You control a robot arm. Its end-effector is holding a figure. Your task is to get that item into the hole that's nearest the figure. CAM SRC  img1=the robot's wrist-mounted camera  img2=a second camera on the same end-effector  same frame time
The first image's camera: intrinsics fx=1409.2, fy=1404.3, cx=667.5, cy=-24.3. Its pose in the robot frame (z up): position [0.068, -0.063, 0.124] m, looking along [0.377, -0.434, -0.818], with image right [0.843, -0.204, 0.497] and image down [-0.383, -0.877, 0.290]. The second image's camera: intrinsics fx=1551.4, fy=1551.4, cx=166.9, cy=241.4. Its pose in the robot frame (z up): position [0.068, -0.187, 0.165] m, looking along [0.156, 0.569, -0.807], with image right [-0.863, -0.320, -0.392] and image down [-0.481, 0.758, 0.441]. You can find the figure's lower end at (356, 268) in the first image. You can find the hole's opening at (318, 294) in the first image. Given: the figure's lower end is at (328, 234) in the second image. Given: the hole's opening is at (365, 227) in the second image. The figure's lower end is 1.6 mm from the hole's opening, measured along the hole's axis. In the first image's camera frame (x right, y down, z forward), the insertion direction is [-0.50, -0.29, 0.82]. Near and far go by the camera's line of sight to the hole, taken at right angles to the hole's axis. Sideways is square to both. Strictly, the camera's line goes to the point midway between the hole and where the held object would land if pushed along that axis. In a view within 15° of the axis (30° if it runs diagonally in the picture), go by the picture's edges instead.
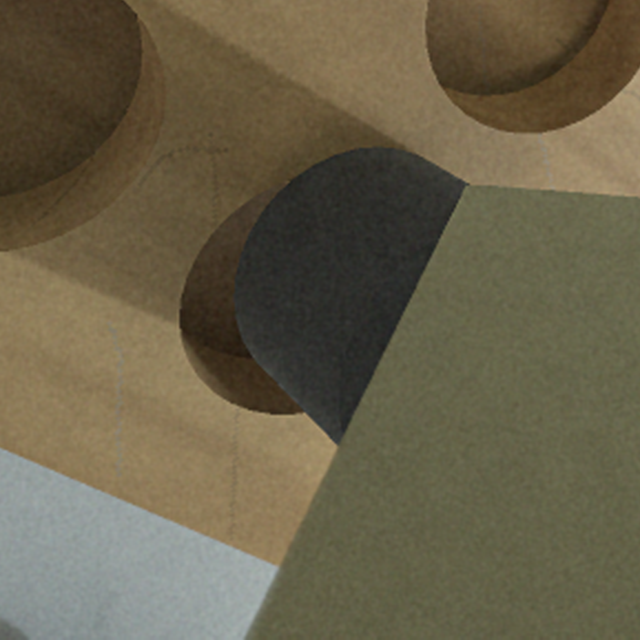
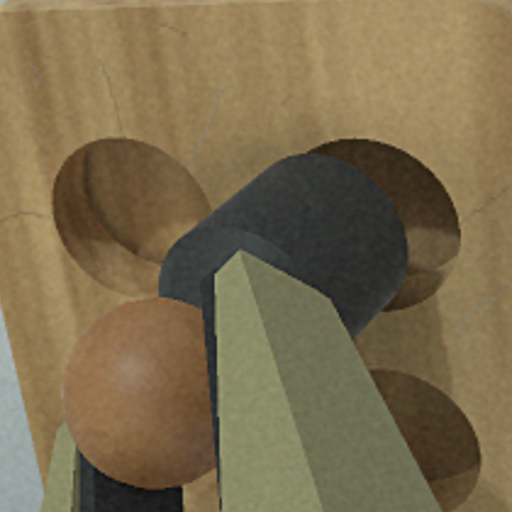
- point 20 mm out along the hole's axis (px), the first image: (432, 477)
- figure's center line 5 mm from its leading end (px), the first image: (391, 295)
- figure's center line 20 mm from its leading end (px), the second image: (212, 340)
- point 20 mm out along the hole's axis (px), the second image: (291, 337)
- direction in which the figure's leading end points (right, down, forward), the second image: [0.53, -0.43, 0.73]
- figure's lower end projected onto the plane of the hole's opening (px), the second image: (333, 226)
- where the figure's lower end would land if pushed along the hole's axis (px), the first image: (348, 257)
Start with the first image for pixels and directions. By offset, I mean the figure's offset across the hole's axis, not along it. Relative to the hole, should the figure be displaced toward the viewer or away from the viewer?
Away from the viewer
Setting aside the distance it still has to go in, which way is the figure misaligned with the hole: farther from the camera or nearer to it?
Nearer
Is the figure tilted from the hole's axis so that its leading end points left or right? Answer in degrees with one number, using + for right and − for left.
-9
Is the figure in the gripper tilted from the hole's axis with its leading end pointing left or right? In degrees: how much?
9° left
